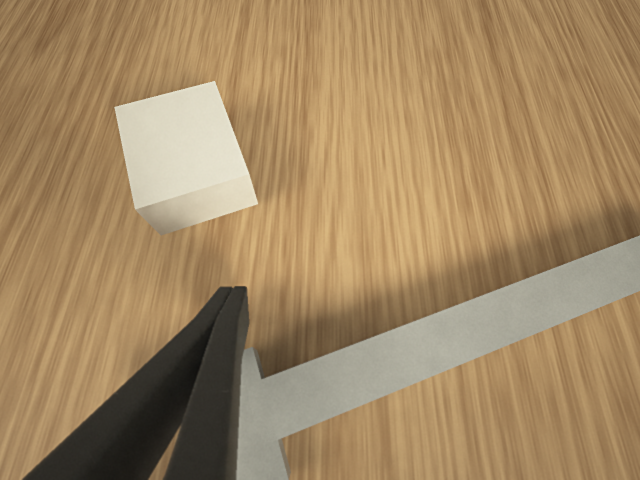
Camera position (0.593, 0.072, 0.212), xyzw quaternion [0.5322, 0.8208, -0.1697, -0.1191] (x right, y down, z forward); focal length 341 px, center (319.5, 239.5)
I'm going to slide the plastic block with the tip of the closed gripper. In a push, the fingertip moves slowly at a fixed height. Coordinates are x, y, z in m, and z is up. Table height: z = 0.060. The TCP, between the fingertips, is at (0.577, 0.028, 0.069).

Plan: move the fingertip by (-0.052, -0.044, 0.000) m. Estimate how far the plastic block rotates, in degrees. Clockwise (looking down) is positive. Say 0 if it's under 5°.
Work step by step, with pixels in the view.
The push goes from (234, 305) to (209, 175).
In the view, it goes mostly up.
The center of mass is at (188, 156). Projected to the push's height, it's at (190, 161).
The push's line passes right of the center of mass.
Pushing up, right of the center of mass, turns it counterclockwise.
Answer: -8
